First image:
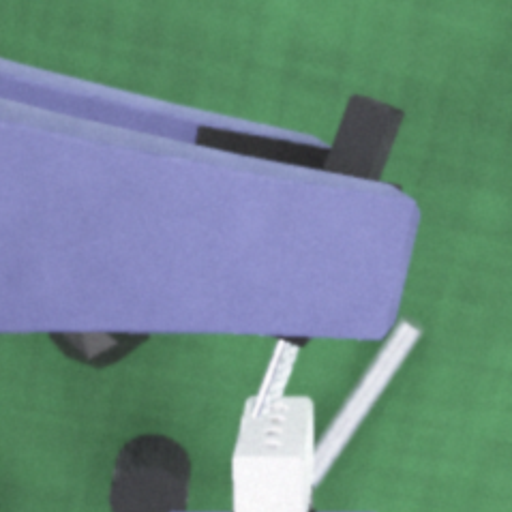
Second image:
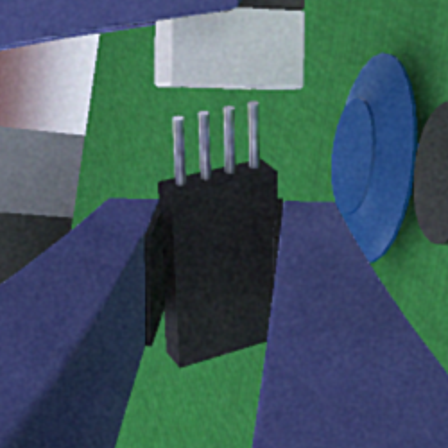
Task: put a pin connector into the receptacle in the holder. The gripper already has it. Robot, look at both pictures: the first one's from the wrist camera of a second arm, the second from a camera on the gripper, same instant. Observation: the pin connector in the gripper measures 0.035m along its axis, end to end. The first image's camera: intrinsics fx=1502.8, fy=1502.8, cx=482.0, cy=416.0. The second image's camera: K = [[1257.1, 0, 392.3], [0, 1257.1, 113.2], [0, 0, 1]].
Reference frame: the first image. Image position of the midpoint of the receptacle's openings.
[274, 425]
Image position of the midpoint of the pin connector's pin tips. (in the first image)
[265, 407]
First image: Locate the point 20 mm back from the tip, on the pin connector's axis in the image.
[329, 236]
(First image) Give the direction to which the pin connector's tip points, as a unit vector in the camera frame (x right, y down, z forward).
[-0.37, 0.91, 0.19]
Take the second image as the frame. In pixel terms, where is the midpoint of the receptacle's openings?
[229, 87]
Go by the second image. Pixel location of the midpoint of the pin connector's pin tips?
[216, 110]
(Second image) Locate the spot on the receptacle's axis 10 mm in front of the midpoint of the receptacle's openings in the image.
[228, 165]
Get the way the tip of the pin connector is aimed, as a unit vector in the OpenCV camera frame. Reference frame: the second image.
[0.02, -0.93, -0.37]
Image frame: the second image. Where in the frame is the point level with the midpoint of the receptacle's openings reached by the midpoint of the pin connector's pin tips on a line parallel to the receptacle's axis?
[216, 87]
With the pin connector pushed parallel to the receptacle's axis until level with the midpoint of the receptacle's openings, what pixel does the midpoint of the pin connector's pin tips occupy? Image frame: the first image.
[265, 432]
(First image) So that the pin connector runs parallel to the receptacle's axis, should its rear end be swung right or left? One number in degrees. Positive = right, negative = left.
-21
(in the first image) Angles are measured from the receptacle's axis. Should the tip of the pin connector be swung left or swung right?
It should be swung right.
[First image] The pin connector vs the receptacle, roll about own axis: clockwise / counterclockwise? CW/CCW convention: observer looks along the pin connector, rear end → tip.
Clockwise
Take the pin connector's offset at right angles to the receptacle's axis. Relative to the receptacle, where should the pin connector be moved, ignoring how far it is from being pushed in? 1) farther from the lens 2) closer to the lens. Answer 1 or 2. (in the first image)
1
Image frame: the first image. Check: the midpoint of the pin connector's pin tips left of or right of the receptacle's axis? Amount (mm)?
1.0 mm left
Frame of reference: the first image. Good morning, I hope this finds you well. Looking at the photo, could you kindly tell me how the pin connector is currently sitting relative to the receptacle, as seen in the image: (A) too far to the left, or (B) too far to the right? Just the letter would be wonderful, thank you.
A
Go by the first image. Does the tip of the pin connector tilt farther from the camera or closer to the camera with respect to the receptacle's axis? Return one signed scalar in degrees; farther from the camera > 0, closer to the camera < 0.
-8
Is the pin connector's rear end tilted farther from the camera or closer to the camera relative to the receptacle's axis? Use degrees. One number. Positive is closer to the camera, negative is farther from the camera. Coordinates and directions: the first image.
-8
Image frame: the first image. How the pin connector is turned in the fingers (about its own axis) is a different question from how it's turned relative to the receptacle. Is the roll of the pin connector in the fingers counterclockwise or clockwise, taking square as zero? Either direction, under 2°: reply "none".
Clockwise
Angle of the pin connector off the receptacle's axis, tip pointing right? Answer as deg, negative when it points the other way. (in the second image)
-2
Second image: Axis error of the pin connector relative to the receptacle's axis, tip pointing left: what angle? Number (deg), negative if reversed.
2
